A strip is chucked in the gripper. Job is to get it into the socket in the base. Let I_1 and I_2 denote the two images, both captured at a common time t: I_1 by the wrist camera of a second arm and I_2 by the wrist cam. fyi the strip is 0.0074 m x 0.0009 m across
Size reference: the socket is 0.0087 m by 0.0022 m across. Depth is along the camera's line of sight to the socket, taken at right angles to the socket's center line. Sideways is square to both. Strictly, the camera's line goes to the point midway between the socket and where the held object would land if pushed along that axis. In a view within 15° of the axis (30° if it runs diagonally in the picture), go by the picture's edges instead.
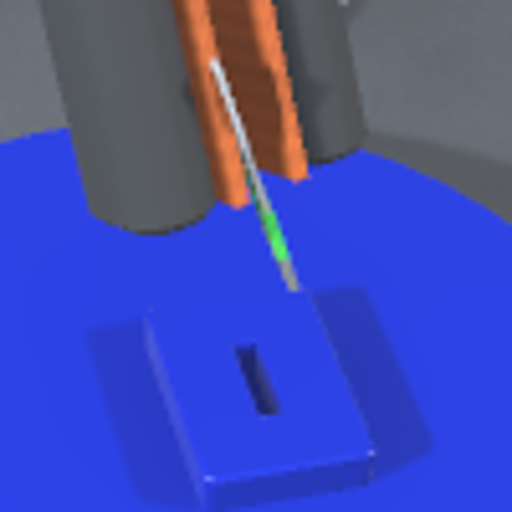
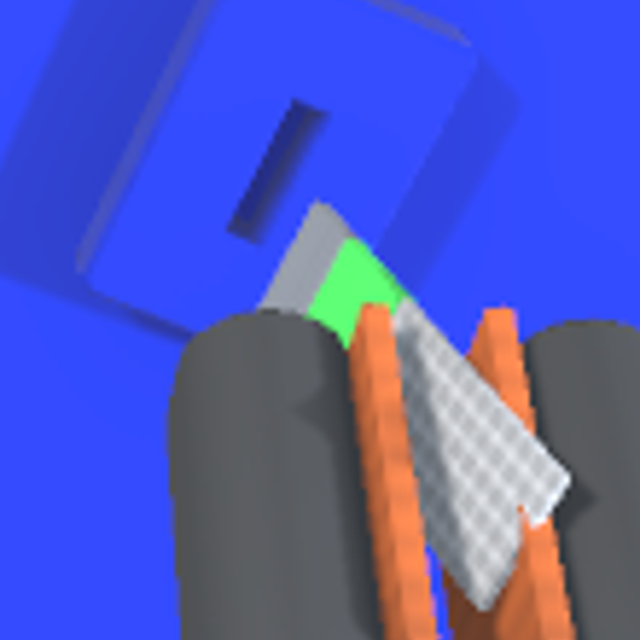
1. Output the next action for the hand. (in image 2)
Swing the strip's back end 12° left and 13° toward the camera, pivoting on its tip. Move the strip 1.0 mm right and 0.9 mm away from the camera. Then guide it straight in.
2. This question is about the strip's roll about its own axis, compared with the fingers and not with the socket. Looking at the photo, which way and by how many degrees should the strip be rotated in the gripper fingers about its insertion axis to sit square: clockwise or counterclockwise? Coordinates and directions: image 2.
counterclockwise, 21°
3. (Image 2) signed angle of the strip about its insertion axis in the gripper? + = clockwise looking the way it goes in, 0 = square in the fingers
+21°
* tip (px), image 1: [282, 262]
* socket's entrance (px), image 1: [258, 376]
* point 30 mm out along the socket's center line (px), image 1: [280, 118]
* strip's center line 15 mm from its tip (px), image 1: [241, 142]
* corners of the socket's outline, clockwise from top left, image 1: [233, 344], [257, 341], [284, 409], [260, 413]
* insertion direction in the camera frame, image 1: [-0.07, 0.79, 0.61]
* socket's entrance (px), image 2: [275, 176]
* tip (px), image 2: [289, 263]
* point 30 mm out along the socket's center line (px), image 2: [368, 412]
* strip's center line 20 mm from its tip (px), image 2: [466, 475]
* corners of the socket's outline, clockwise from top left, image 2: [293, 102], [327, 116], [258, 247], [225, 234]
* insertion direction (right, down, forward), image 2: [-0.04, -0.54, 0.84]
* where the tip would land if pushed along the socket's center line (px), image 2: [254, 169]
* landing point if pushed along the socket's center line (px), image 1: [272, 373]
